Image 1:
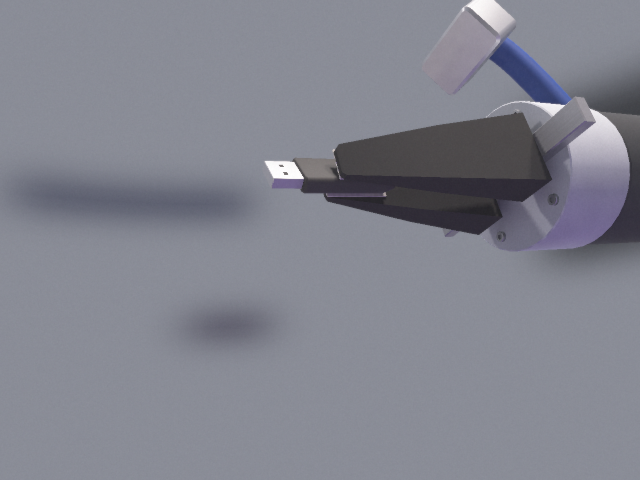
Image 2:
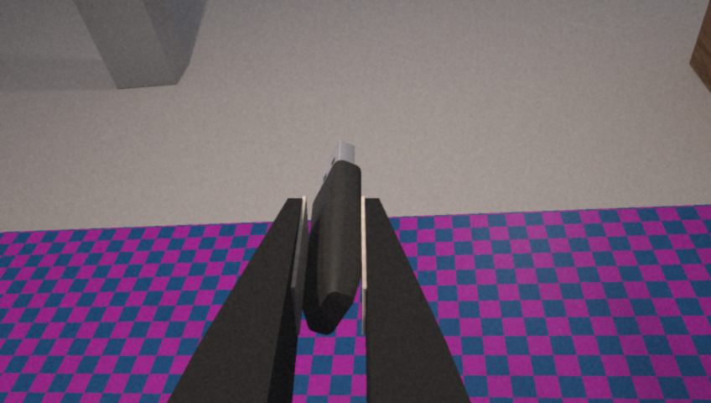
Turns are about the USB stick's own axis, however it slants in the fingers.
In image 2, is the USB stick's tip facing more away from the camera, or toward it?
away

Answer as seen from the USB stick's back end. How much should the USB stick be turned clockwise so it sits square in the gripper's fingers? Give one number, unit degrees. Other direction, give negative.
-25
